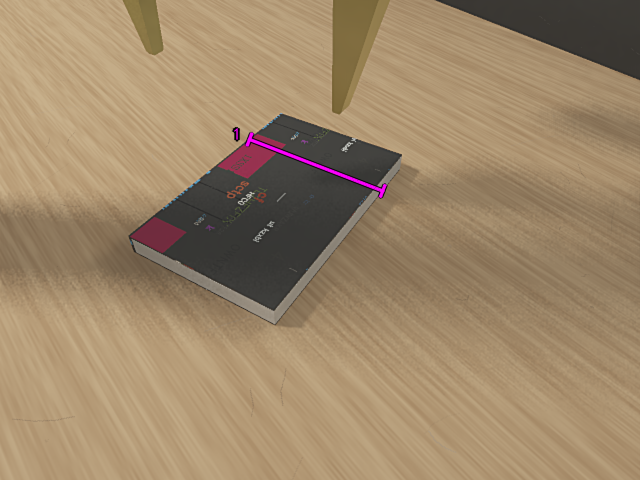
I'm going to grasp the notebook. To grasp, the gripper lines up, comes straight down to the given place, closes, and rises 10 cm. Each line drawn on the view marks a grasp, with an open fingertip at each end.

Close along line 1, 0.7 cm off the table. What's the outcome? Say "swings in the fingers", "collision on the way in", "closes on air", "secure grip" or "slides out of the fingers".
secure grip
